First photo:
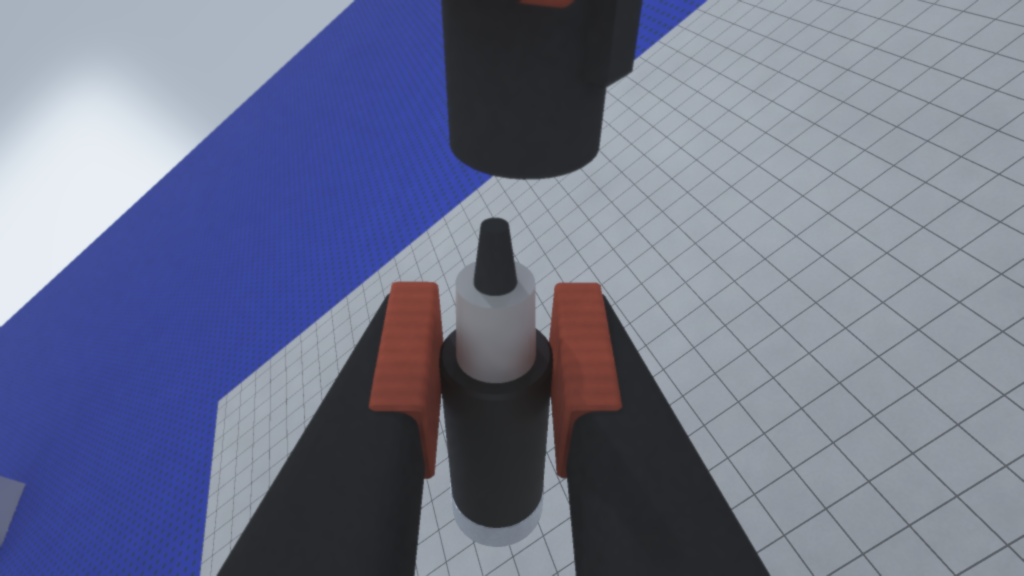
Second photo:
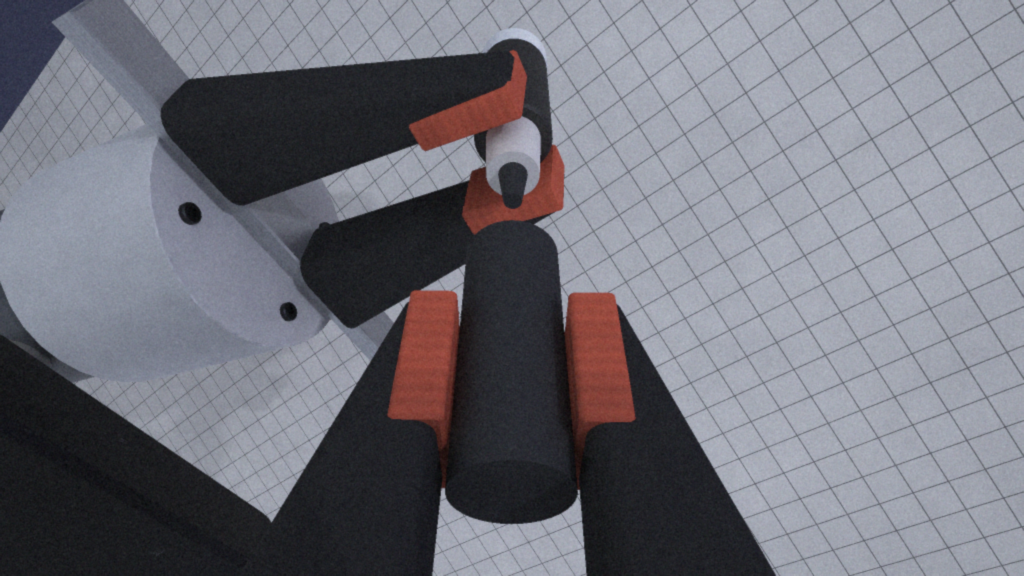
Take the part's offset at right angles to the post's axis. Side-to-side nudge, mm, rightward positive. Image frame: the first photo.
-3.4 mm
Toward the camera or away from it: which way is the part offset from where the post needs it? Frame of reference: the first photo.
Toward
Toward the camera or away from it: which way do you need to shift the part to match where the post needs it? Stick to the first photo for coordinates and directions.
Away
